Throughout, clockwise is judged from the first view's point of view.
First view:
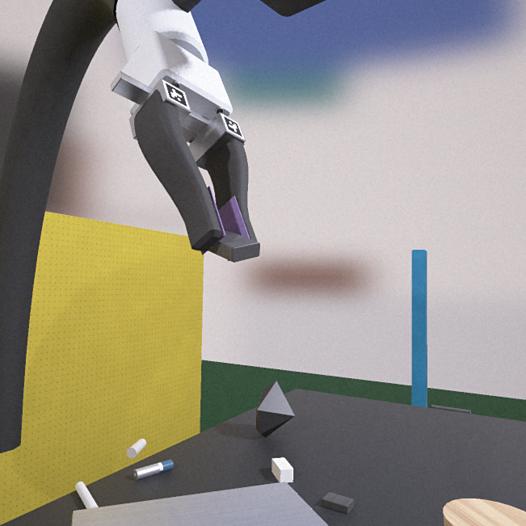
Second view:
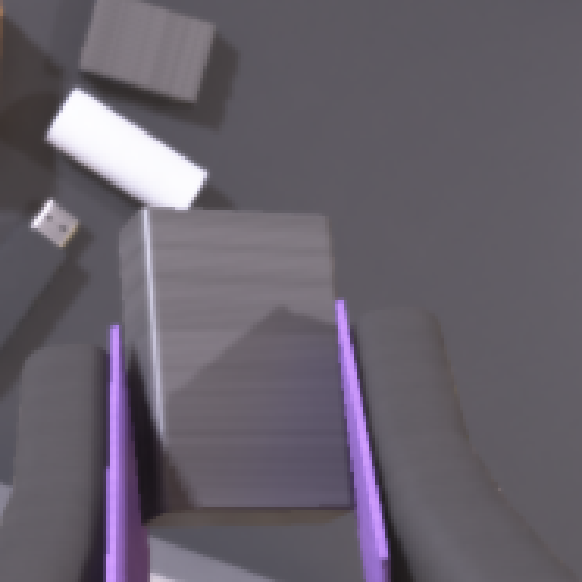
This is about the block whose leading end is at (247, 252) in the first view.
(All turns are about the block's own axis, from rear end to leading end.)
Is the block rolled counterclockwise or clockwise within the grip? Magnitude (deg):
Counterclockwise, 23 deg

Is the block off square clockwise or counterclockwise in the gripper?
Counterclockwise
